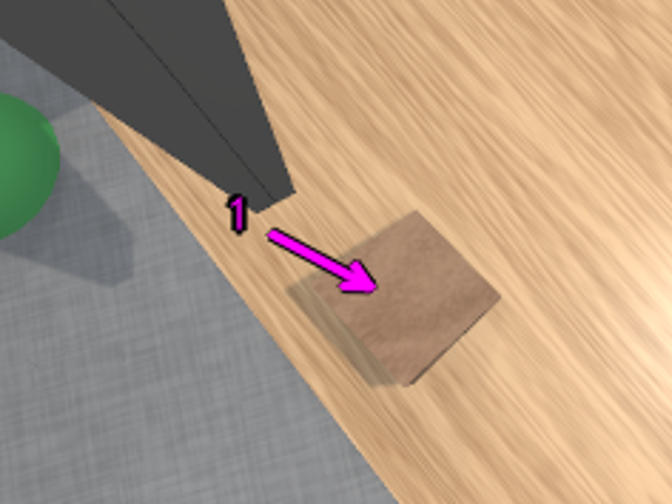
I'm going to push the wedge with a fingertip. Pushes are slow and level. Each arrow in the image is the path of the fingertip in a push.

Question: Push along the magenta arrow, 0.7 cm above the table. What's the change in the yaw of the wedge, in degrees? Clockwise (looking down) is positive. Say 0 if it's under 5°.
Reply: 0
